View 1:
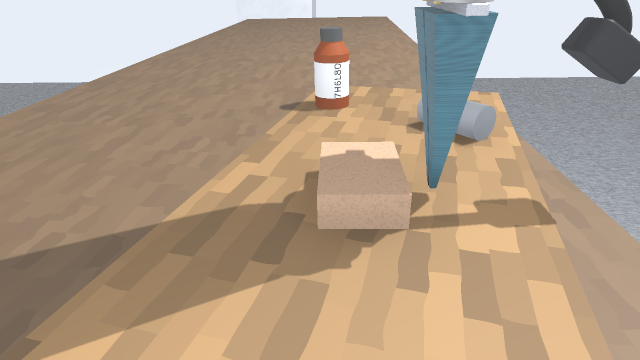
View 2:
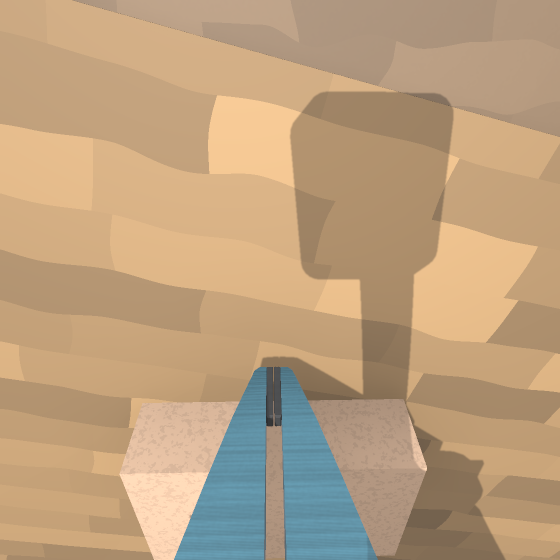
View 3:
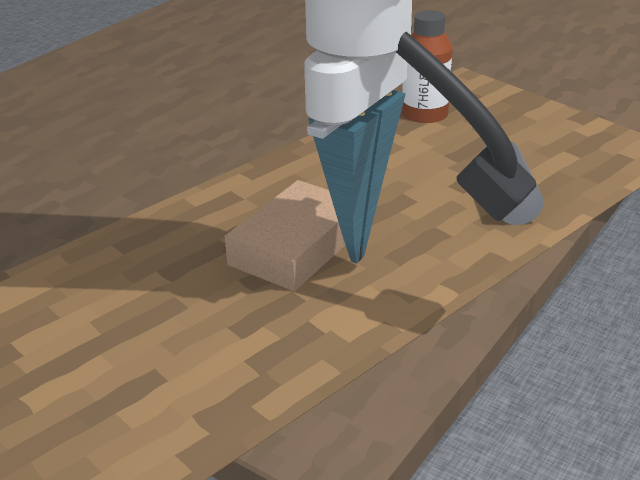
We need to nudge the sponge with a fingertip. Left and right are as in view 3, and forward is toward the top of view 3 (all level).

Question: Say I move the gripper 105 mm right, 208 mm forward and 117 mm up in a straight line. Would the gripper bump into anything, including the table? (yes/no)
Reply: no
